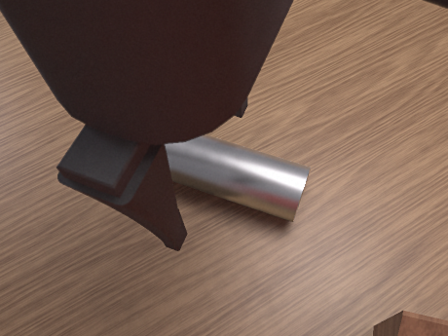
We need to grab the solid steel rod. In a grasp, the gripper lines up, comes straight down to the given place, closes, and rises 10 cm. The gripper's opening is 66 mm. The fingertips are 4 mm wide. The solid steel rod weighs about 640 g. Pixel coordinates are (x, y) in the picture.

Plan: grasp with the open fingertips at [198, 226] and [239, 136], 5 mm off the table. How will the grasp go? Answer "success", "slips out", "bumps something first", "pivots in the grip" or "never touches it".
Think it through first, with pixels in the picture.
Way in: clear.
The fingers overlap it by 28 mm from their tips.
Width at the pads: 32 mm
Once gripped, the pads press on it head-on.
Weight: about 640 g
Center of mass: [222, 168], 1 mm horizontally from the middle of where it's gripped
The pads can hold that.
Answer: success
